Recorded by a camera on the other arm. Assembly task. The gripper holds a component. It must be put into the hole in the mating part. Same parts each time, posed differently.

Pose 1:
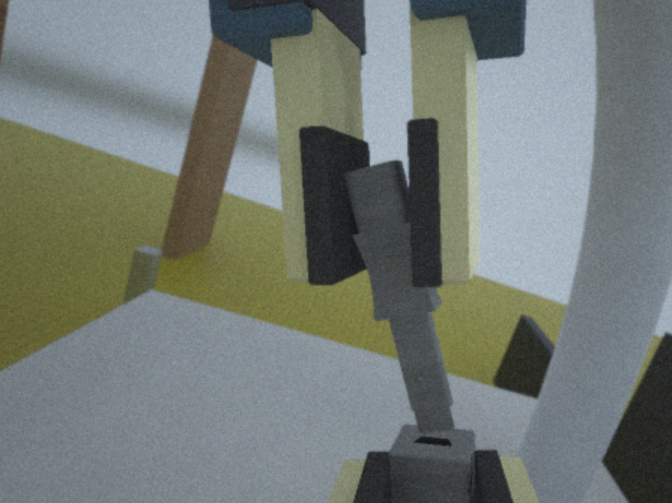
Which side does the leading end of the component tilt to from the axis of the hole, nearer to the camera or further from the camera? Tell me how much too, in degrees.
Nearer, 0.6°

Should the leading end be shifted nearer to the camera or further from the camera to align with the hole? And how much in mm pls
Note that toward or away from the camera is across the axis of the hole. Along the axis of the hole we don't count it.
Further, 4.2 mm

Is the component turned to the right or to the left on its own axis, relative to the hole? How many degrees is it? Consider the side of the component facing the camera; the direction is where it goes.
Left, 0.7°

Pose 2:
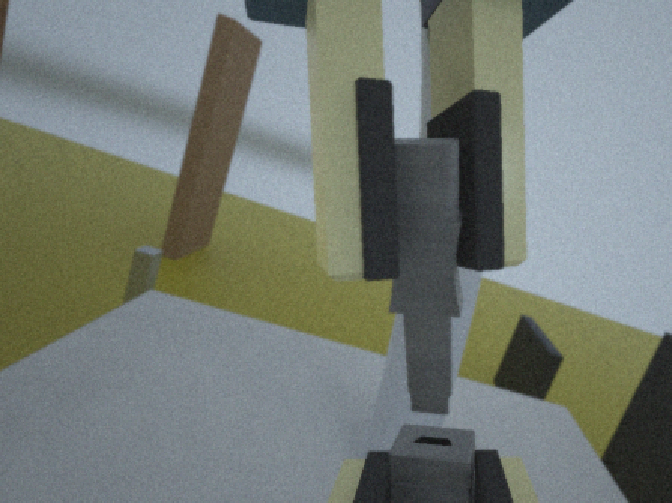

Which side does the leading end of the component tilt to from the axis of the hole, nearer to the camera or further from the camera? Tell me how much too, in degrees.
Further, 17.6°

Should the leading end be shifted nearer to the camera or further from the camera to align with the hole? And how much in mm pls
Further, 3.2 mm

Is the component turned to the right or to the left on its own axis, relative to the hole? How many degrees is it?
Right, 3.0°

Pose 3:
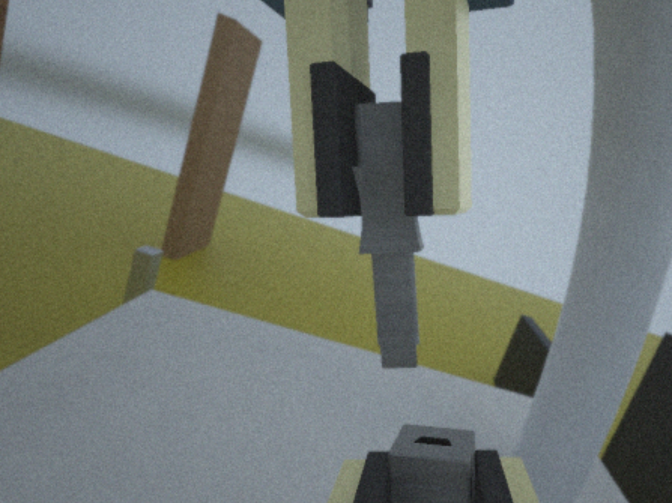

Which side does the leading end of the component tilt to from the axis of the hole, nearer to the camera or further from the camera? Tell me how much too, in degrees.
Further, 1.4°

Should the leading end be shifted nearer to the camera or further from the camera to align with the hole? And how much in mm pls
Nearer, 2.5 mm

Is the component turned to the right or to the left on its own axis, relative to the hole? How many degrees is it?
Right, 7.5°

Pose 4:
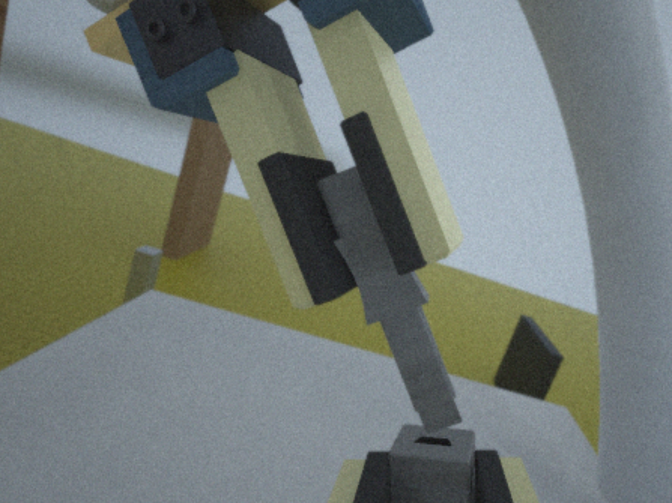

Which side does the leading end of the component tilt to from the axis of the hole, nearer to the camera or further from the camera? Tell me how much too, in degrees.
Nearer, 3.1°

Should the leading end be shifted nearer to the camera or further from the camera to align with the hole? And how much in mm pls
Further, 5.4 mm

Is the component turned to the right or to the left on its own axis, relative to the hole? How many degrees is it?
Right, 10.0°

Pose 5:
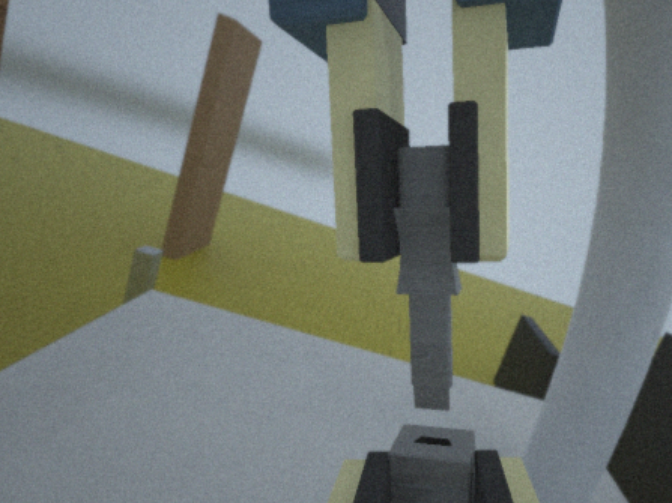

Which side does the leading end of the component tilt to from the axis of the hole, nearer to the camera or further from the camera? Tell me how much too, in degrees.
0.0°

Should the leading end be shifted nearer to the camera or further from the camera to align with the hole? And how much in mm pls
0.0 mm

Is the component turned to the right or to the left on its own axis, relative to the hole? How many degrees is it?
0.0°

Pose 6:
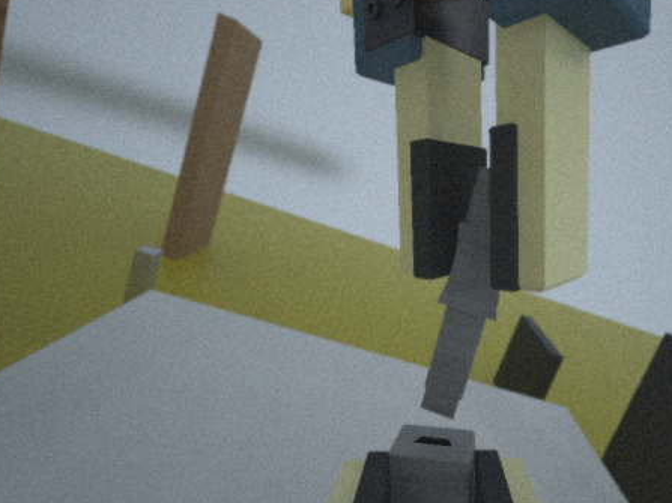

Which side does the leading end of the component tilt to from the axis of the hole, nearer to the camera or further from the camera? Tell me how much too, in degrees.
Further, 4.5°

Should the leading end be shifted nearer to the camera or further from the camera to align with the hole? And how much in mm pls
Nearer, 4.5 mm

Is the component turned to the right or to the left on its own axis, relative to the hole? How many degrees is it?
Left, 0.2°

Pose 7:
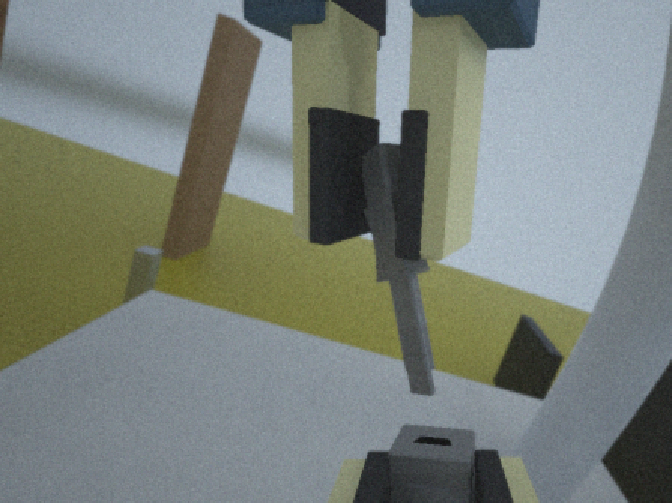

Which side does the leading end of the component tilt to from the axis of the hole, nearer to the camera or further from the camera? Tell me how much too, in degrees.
Nearer, 13.2°

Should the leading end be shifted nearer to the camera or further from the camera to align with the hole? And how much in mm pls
Nearer, 0.2 mm

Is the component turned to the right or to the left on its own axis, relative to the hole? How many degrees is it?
Left, 38.9°

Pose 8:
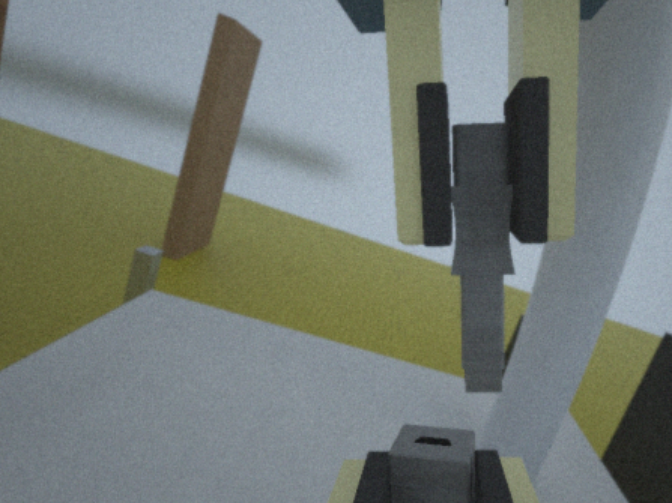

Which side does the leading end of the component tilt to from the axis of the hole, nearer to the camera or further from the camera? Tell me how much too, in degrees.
0.0°

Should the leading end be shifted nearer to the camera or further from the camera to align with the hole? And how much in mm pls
Further, 0.4 mm

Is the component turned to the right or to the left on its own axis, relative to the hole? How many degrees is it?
Right, 8.8°
